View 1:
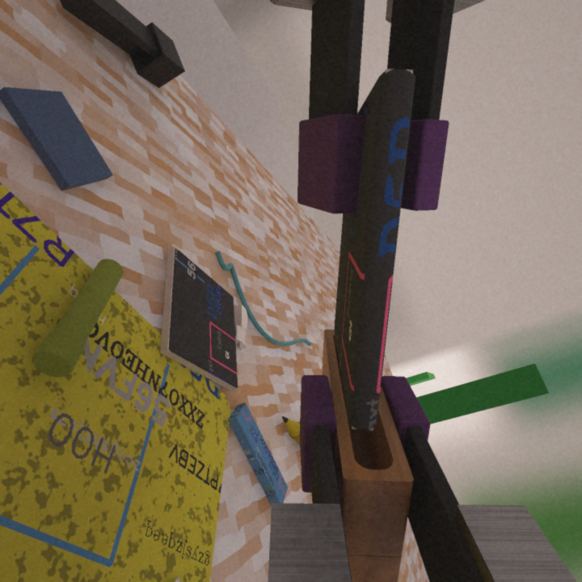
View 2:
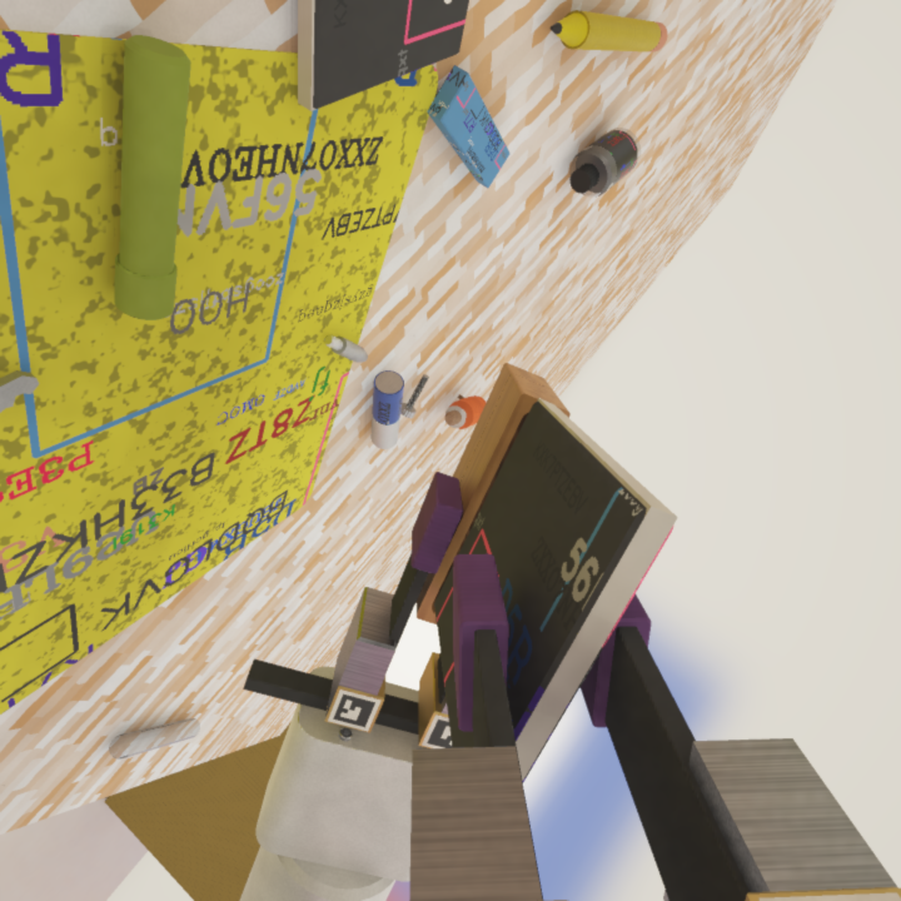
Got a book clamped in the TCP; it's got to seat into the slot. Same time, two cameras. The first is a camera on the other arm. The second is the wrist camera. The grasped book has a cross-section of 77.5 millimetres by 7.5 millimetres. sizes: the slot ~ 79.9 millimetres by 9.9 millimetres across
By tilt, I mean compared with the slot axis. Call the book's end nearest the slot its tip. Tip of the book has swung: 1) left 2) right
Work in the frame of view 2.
1

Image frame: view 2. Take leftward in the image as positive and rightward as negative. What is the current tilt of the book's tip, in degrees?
4°

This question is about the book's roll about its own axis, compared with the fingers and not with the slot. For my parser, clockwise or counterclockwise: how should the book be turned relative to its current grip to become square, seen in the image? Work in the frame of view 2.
counterclockwise

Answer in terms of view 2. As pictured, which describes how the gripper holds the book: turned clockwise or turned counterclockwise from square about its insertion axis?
It's held turned clockwise from square.

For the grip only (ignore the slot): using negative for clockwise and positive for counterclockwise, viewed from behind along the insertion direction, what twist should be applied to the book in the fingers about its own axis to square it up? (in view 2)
24°

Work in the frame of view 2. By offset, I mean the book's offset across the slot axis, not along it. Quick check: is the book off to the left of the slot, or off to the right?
It's off to the right.

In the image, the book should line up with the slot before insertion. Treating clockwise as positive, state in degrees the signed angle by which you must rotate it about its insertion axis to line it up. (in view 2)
-2°

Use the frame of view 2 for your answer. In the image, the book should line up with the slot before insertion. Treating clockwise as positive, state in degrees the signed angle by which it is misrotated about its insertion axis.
+2°

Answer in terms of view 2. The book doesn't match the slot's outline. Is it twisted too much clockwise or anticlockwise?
clockwise

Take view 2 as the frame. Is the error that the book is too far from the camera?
No

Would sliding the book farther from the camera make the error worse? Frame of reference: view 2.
No

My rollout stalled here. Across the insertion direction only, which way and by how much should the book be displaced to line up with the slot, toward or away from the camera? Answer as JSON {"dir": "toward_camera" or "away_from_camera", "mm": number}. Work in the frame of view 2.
{"dir": "away_from_camera", "mm": 5.1}

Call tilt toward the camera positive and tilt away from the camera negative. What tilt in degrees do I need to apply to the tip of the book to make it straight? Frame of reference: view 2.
+3°

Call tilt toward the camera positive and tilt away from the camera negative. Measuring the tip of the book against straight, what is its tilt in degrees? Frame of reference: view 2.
-3°

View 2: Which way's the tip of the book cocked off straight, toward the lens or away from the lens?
Away
